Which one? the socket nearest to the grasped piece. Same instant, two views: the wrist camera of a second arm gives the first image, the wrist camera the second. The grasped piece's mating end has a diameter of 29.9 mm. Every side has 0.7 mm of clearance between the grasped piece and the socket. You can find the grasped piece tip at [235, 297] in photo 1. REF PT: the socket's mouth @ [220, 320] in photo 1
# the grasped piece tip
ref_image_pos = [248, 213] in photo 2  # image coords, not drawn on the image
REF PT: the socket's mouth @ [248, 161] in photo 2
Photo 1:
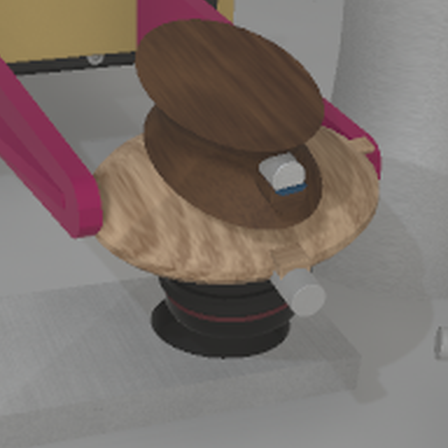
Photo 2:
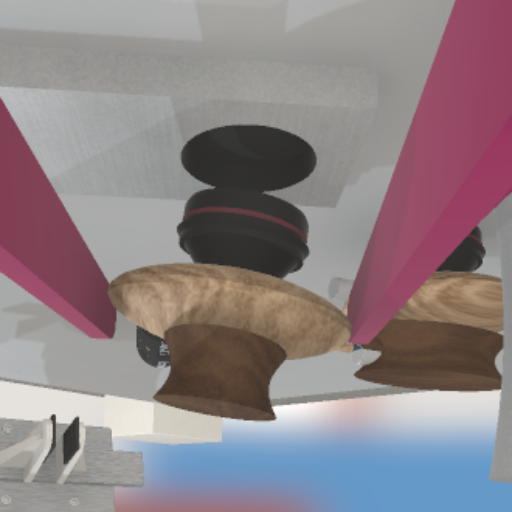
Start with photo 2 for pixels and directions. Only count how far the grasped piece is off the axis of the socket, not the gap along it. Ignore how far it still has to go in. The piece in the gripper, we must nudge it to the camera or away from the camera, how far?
To the camera, 6.6 mm.

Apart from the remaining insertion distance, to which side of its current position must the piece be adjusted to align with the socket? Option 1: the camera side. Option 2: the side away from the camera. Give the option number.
1

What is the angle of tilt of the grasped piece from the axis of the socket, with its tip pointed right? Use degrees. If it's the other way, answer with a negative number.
8.2

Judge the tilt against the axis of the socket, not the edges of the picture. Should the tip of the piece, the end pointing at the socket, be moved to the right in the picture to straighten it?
No

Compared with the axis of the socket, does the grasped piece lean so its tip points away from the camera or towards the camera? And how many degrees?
Towards, 3.8 degrees
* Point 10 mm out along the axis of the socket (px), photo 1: [222, 280]
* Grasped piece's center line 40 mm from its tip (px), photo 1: [227, 118]
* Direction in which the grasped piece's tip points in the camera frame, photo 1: [0.06, 0.68, 0.73]
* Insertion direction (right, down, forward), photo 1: [-0.05, 0.76, 0.64]
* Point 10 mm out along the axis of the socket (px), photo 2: [247, 203]
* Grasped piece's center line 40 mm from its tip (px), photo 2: [220, 377]
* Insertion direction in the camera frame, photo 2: [0.02, -0.99, 0.12]
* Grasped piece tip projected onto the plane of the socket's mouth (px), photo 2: [249, 175]
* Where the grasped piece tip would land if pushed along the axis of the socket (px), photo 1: [233, 335]

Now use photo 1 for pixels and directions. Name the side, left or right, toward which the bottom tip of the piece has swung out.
right
